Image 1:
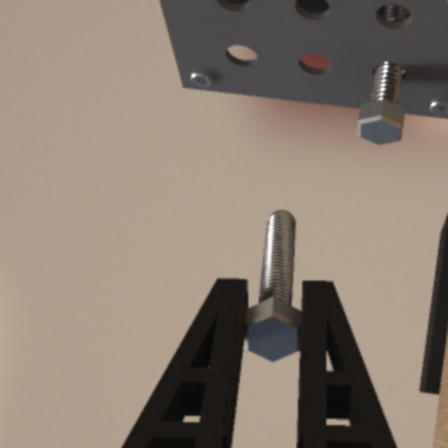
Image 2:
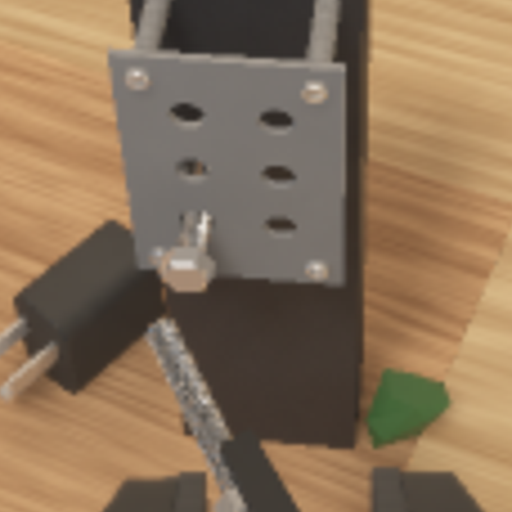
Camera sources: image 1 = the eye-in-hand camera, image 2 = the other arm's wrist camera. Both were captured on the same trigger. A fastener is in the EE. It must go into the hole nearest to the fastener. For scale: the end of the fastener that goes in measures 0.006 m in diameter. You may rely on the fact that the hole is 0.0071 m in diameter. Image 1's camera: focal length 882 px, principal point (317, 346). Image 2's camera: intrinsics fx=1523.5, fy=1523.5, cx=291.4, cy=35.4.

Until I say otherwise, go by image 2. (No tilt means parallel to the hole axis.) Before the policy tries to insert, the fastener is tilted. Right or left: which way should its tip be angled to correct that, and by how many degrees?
Right, 33.9 degrees
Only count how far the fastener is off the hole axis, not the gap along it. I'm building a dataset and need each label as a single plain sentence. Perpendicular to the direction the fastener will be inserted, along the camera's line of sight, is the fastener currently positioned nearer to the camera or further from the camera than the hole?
It is positioned nearer to the camera.
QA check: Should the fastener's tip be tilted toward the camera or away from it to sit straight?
The tip should be tilted 1.6° away from the camera.
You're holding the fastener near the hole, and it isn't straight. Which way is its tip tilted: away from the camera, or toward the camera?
toward
